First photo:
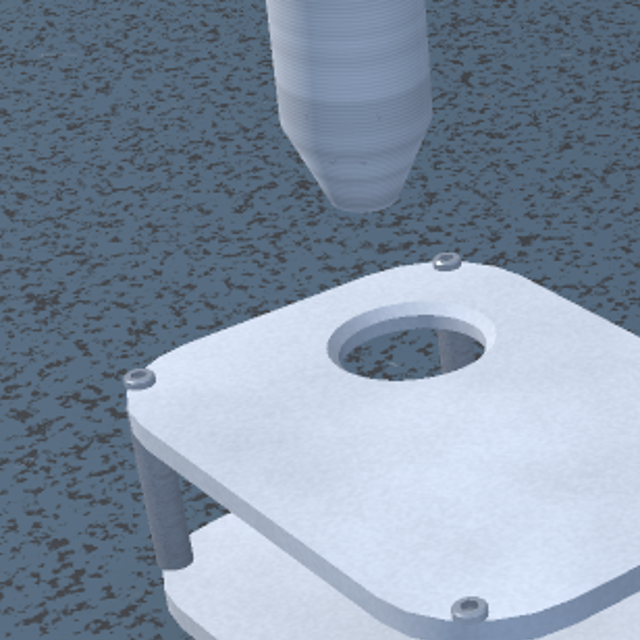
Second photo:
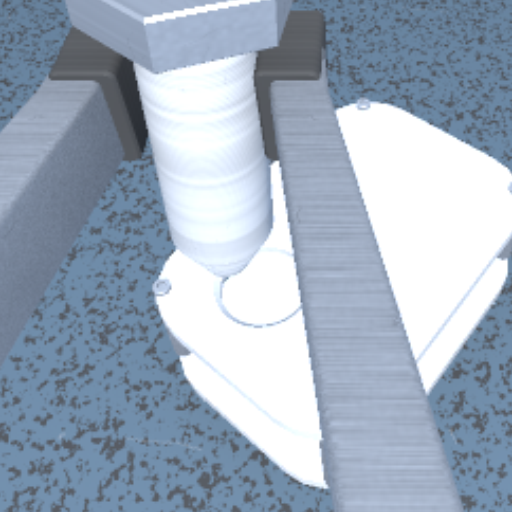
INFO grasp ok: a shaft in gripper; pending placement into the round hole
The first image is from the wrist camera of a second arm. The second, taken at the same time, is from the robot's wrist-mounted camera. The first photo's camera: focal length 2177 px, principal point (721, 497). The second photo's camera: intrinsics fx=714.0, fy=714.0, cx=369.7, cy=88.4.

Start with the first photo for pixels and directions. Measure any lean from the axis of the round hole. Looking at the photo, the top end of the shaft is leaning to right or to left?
right
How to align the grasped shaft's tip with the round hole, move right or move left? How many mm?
right, 3.9 mm
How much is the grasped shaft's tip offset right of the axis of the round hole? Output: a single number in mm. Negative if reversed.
-3.9
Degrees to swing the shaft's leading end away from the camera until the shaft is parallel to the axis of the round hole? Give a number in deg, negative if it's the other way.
-4
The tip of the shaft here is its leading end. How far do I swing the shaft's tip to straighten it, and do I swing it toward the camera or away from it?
4°, toward the camera
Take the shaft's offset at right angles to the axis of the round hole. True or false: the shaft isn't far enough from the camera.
False
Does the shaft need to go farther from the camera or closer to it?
Closer to the camera, by 6.7 mm.
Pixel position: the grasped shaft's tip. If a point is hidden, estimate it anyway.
(364, 196)
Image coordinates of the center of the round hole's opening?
(411, 339)
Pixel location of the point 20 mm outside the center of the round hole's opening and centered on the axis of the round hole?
(395, 204)
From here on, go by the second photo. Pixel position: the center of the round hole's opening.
(263, 280)
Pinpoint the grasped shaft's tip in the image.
(227, 258)
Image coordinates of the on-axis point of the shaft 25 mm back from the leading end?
(216, 175)
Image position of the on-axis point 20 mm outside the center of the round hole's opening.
(254, 229)
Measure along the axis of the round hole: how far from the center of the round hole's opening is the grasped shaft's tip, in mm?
18.6 mm
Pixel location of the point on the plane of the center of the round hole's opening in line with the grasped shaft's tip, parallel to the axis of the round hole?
(239, 305)
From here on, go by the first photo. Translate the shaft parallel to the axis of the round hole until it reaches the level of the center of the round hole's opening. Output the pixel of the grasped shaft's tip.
(380, 320)
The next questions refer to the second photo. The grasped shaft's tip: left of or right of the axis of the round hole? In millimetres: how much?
left, 6.5 mm
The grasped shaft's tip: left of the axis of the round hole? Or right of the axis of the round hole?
left
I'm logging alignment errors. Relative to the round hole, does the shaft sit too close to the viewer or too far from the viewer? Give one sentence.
It sits too close to the viewer.
